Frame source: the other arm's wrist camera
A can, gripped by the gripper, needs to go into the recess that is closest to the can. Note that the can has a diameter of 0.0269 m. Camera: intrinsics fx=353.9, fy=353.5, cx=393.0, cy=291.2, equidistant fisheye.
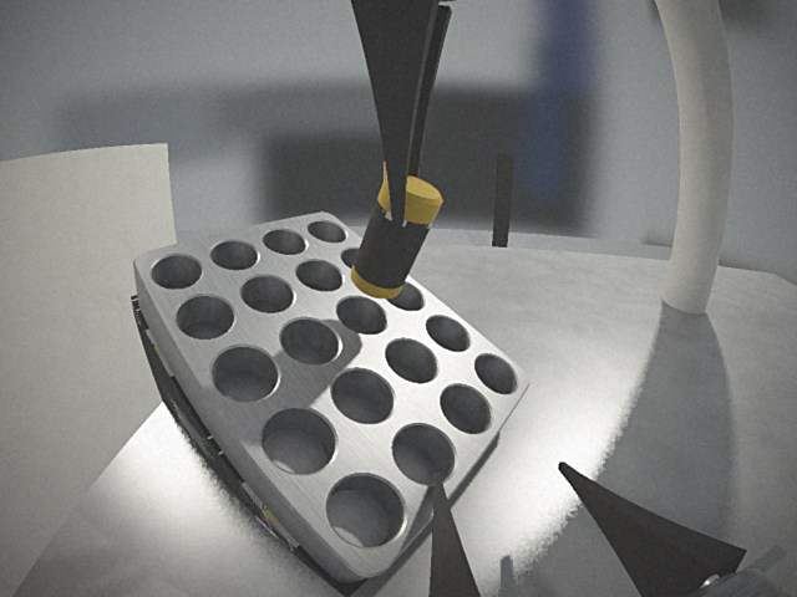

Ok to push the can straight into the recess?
Not yet. Shift the can 1.0 mm farther from the camera. Then slide it straight in.
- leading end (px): [374, 283]
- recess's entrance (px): [362, 314]
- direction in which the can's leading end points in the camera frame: [-0.34, 0.74, 0.57]
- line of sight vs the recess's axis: 50°
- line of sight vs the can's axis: 55°
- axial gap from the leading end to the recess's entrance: 22.5 mm
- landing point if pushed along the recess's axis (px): [361, 315]
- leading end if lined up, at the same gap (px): [375, 283]
